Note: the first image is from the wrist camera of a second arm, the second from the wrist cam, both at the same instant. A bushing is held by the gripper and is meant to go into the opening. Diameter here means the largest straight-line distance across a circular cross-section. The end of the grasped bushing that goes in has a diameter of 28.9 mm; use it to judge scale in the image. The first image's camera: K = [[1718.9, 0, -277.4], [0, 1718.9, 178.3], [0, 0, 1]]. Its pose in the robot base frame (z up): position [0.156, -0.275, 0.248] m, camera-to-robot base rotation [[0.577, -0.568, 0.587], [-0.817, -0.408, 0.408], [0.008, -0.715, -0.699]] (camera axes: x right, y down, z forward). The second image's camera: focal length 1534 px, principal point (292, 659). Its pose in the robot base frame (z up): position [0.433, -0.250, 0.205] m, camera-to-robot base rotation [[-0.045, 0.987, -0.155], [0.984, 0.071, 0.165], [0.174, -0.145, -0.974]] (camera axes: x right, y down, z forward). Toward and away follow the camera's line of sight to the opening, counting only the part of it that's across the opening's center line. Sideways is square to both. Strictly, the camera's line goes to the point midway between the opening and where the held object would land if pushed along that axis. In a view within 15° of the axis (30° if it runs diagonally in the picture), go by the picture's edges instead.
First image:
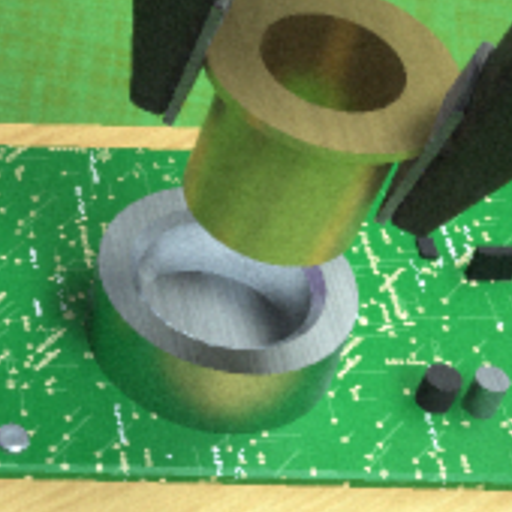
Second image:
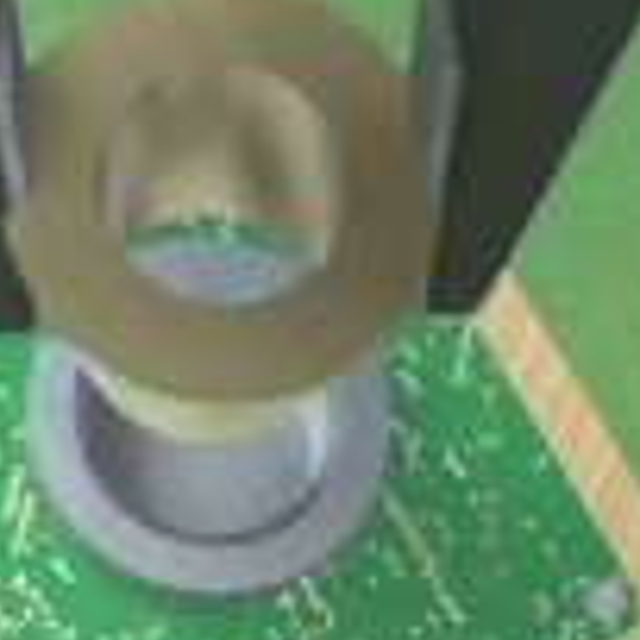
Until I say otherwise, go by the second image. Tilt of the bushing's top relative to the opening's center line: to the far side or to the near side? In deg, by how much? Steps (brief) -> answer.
Leading end at (208, 311)
30 mm back along its center line: (223, 187)
If it were straight, that would be at (249, 187)
The difference has a component of 8.7 px to the near side
At about 10.52 px/mm, that's 8.7 / 10.52 = 0.8 mm
Its top leans asin(0.8 / 30) = 2° that way, so its leading end points to the far side
Answer: 2° to the near side
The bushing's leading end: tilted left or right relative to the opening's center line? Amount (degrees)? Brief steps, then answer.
Leading end at (208, 311)
30 mm back along its center line: (223, 187)
If it were straight, that would be at (249, 187)
The difference has a component of 24.3 px left
At about 11.47 px/mm, that's 24.3 / 11.47 = 2.1 mm
Its top leans asin(2.1 / 30) = 4° that way, so its leading end points right
Answer: 4° right
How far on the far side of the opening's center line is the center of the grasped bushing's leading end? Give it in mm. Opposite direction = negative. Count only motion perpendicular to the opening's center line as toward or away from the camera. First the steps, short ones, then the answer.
The second image: leading end at (208, 311), opening at (212, 412)
The first image: leading end at (270, 199), opening at (227, 275)
Let g be the gap along the axis, d the offset away from the second image's camera, and s the offset to the right in the second image
s ≈ -4.4 mm
In the second image it looks 9.6 mm out along the axis: 0.32 g + 0.95 d + 0.03 s = 9.6
In the first image it looks 13.9 mm out along the axis: 0.71 g - 0.63 d + 0.33 s = 13.9
Solving: g = 23.6 mm, d = 2.3 mm
Answer: +2.3
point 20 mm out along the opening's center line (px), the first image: (252, 194)
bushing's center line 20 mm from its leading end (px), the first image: (309, 112)
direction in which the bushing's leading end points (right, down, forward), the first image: [-0.07, 0.69, 0.72]
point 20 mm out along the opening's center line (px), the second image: (235, 357)
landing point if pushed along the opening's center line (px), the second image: (184, 382)
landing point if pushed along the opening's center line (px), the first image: (238, 296)
